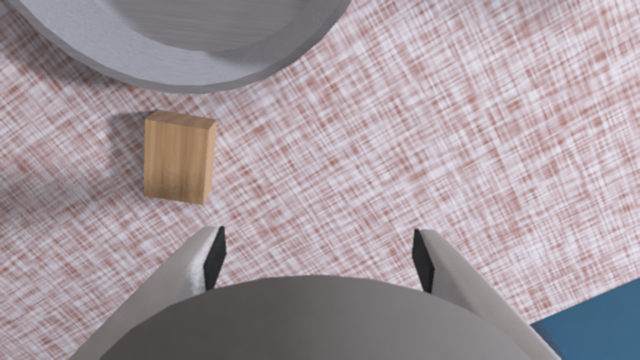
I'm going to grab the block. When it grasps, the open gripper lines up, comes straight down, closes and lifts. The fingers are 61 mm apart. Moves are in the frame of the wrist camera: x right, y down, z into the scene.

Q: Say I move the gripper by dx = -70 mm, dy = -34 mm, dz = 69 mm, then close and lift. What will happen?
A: It's held firmly, and lifts cleanly.
